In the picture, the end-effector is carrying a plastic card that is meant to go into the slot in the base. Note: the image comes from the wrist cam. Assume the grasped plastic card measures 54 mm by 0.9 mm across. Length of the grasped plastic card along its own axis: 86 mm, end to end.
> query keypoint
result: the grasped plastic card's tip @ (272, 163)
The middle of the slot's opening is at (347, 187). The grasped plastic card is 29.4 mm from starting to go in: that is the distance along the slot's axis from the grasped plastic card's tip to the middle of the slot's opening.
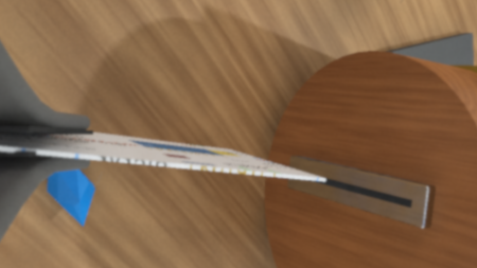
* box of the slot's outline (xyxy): [296, 170, 412, 208]
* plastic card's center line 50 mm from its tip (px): (116, 145)
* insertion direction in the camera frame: [0.77, 0.03, 0.64]
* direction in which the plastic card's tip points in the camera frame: [0.79, 0.11, 0.61]
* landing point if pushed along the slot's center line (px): (337, 164)
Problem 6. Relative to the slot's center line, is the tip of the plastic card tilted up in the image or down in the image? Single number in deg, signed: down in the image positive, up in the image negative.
5.0
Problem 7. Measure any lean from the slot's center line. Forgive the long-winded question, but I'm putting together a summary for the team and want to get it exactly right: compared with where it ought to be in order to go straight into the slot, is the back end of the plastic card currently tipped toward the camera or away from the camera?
Away
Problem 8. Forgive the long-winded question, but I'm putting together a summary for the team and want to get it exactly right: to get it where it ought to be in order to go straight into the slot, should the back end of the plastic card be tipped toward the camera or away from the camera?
Toward
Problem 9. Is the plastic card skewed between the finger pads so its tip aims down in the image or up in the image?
down
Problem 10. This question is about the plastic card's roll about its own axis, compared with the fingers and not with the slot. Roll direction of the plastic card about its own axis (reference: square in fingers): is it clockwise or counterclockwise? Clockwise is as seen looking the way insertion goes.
clockwise
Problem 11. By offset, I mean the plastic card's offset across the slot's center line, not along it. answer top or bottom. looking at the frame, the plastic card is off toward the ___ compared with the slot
top
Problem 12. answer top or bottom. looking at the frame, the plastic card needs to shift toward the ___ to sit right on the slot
bottom
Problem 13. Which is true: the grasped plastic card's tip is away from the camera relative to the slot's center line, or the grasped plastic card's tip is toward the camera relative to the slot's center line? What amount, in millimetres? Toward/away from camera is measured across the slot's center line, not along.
away, 4.5 mm
